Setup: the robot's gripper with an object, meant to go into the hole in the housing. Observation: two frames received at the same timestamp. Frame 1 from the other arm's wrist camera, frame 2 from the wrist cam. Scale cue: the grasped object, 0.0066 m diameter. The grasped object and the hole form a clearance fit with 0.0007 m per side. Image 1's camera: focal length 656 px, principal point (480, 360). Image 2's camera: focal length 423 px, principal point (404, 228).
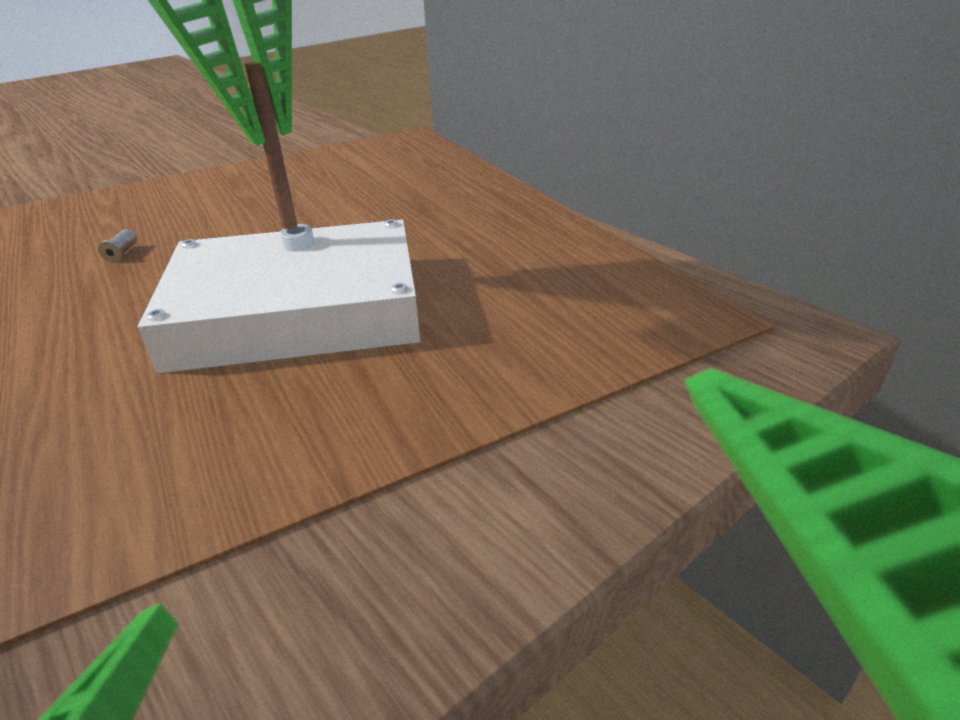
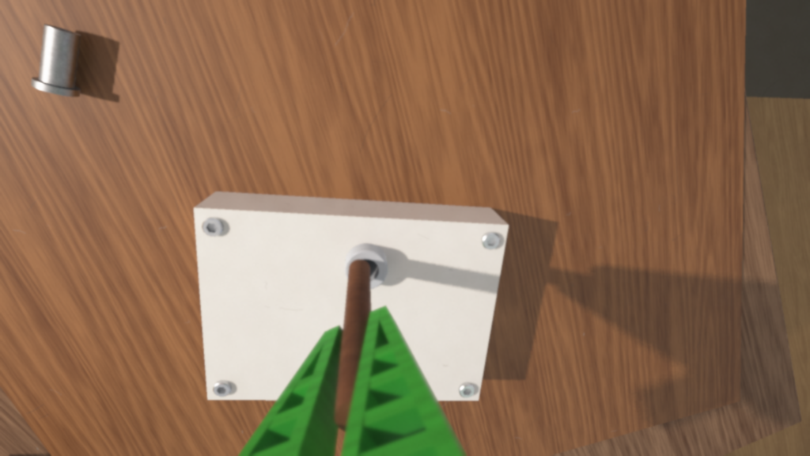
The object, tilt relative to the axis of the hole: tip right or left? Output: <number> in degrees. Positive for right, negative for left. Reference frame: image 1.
+0.1
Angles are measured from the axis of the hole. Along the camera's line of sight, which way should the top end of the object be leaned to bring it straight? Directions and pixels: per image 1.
Toward the camera
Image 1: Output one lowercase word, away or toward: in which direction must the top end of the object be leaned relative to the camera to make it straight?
toward
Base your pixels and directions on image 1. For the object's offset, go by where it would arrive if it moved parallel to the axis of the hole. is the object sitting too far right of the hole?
no
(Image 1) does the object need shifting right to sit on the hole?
yes
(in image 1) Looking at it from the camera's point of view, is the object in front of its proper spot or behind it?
behind
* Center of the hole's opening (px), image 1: (295, 230)
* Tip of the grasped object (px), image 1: (289, 226)
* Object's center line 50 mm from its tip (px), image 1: (262, 102)
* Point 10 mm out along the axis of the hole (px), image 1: (291, 208)
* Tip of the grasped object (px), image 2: (359, 269)
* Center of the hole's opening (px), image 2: (366, 270)
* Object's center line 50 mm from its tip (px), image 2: (356, 365)
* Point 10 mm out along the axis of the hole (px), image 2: (366, 285)
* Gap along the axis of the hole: 1.6 mm
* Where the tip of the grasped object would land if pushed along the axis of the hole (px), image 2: (359, 267)
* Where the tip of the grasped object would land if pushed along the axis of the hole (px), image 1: (290, 229)
